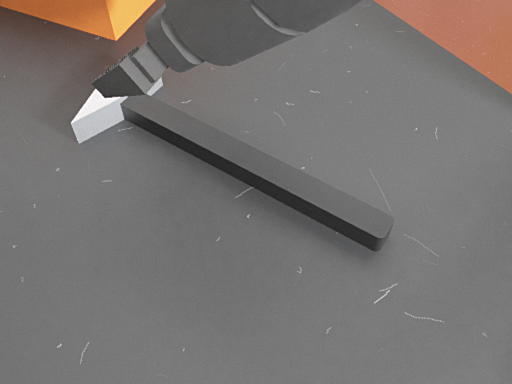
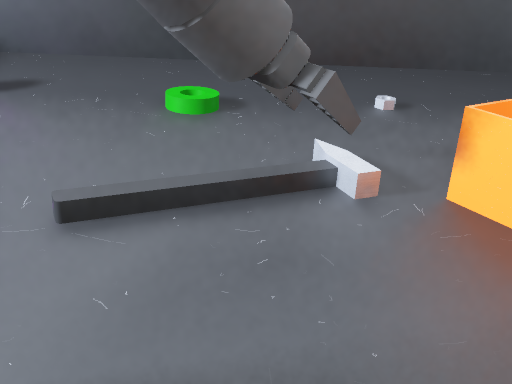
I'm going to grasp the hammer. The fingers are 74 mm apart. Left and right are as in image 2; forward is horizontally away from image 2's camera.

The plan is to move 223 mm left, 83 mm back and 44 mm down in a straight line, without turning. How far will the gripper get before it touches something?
All the way
